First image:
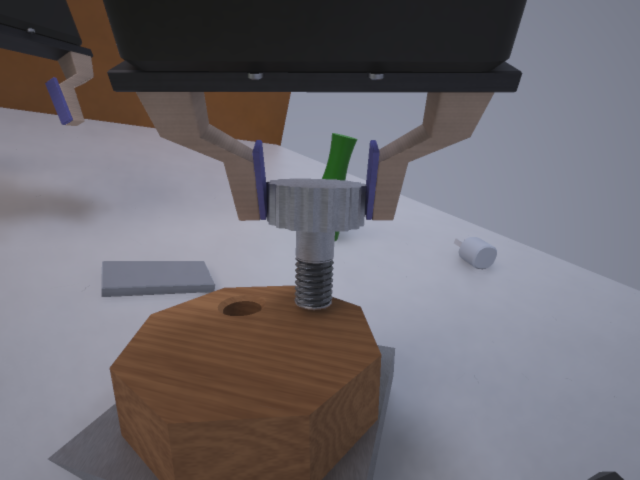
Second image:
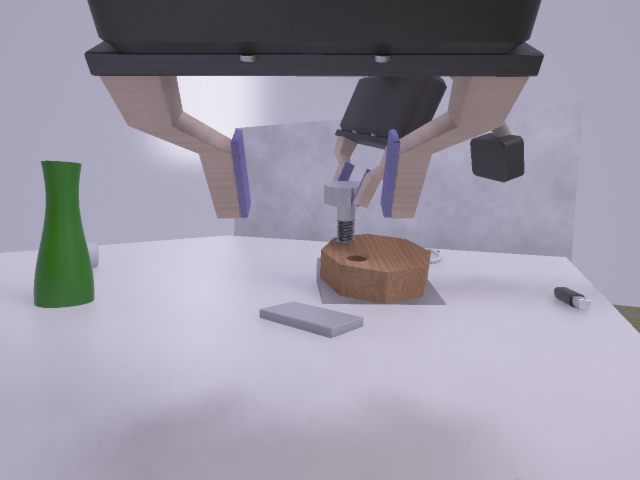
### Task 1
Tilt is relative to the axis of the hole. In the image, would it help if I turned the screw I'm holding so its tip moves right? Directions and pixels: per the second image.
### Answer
No
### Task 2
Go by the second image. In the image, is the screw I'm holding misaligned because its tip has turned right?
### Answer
Yes
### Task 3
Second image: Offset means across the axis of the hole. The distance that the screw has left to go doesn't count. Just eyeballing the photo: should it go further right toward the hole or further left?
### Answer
It should go further right.
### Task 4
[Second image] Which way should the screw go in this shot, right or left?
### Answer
It should go right.
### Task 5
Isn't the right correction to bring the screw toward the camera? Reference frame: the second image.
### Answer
Yes
